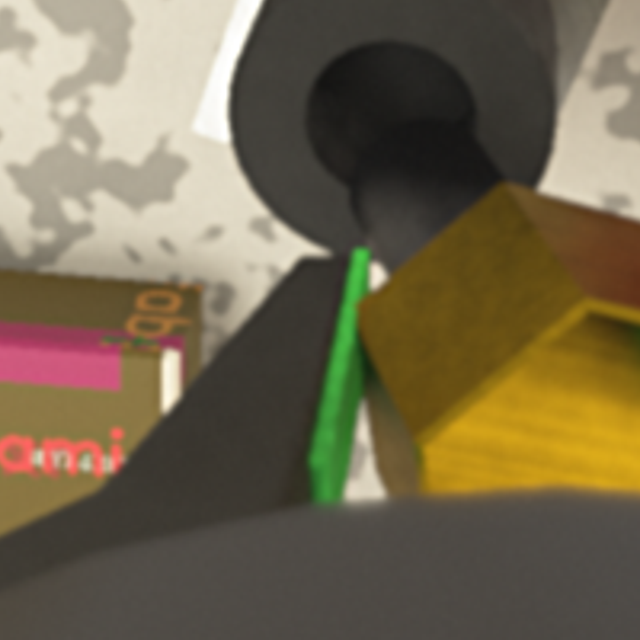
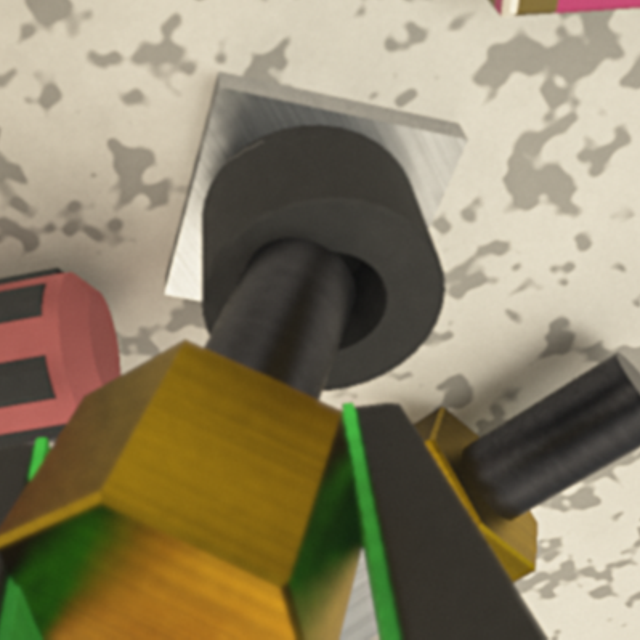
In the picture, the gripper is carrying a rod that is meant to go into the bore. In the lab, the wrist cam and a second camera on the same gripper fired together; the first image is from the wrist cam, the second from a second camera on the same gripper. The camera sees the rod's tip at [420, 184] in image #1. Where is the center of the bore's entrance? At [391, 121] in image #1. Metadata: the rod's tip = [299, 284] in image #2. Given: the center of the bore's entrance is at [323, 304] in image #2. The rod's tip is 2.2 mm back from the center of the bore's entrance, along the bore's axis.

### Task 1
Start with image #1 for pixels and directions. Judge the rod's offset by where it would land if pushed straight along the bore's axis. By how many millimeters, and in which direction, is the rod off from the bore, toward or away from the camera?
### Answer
4.2 mm away from the camera
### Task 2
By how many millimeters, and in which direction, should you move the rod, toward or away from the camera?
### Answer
4.2 mm toward the camera
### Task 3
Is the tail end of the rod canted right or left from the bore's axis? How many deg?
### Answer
19.4° right
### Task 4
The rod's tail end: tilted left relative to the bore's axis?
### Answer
No
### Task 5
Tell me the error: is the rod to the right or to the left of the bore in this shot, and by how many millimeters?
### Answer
To the right, 3.2 millimeters
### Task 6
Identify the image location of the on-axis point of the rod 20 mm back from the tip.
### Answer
[494, 304]
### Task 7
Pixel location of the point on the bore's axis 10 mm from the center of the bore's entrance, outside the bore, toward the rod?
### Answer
[380, 174]
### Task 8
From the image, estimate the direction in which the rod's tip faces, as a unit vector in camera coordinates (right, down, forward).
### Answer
[-0.33, -0.39, 0.86]
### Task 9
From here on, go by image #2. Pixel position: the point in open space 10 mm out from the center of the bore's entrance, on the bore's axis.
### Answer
[333, 363]
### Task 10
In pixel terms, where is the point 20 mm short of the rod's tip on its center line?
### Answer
[244, 411]
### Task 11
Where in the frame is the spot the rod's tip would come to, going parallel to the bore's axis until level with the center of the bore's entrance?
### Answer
[297, 272]
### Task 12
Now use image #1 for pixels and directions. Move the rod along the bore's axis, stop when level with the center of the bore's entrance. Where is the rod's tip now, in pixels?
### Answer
[422, 173]
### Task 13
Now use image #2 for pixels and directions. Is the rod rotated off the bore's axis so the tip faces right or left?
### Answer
Right
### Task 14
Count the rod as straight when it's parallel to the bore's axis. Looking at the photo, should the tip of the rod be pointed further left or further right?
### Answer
It should be pointed further left.
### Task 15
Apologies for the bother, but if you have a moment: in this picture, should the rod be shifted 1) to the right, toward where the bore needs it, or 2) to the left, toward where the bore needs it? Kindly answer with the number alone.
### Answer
1
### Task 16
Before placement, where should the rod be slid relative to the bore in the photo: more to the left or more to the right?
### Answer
It should be slid more to the right.
